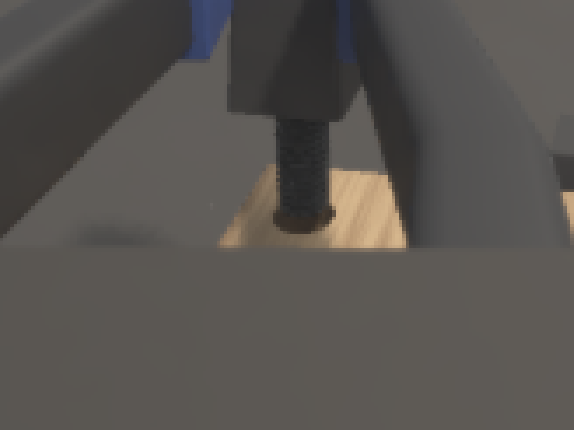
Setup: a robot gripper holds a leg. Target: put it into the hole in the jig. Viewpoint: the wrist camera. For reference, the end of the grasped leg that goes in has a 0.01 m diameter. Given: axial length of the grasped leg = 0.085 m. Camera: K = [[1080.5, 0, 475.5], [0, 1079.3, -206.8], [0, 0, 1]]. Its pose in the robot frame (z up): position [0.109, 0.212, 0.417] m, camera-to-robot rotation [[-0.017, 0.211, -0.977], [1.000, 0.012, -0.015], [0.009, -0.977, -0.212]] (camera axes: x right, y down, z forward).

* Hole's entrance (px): [304, 215]
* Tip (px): [304, 203]
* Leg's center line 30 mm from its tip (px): [300, 55]
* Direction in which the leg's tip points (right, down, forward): [-0.01, 0.98, 0.21]
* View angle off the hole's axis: 57°
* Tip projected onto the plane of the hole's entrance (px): [304, 204]

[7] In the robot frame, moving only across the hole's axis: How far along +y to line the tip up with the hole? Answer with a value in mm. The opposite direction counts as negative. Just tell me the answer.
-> 1

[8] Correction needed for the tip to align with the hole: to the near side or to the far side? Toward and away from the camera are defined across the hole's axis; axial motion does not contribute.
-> Near side

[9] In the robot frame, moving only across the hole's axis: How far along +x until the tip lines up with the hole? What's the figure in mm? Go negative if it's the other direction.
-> 4

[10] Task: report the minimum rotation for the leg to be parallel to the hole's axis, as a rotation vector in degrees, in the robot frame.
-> [0, 0, 0]

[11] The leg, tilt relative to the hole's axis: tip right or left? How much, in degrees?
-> 0°
